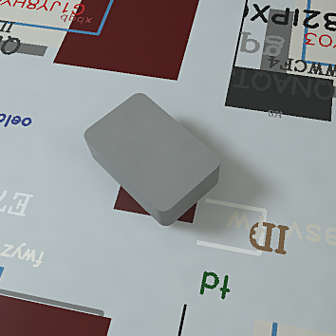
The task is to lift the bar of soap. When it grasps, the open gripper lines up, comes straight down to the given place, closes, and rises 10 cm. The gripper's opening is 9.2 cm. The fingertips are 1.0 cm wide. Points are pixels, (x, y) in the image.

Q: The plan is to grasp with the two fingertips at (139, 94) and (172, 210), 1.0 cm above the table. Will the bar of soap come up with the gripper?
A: No.
